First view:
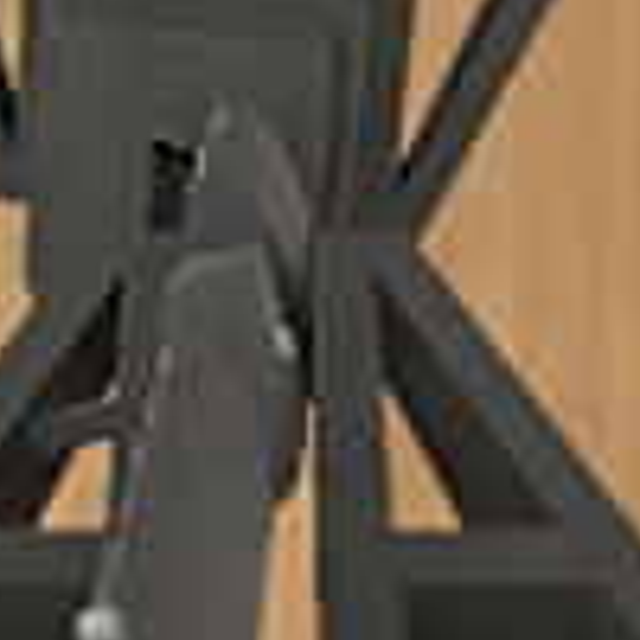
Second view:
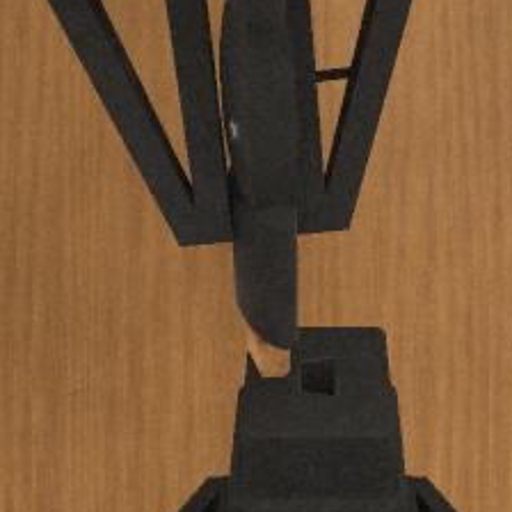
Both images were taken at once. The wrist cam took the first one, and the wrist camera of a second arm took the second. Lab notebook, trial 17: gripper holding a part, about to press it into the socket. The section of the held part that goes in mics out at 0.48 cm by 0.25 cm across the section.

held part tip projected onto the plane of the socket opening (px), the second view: (269, 387)
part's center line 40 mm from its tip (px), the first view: (194, 577)
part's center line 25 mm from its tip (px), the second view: (257, 85)

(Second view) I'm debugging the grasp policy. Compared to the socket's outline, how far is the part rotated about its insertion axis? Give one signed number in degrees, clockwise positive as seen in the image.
-20°

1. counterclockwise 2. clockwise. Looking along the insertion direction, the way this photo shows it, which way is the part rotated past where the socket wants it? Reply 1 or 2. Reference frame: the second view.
1
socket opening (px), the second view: (317, 375)
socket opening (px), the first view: (178, 198)
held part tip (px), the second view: (268, 367)
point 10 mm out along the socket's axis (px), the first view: (157, 268)

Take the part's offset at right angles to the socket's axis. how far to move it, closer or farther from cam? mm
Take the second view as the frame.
farther, 2 mm

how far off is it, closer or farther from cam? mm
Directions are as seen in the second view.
closer, 2 mm
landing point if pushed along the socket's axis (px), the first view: (273, 172)
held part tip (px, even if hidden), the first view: (271, 186)
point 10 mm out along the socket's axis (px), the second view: (317, 281)
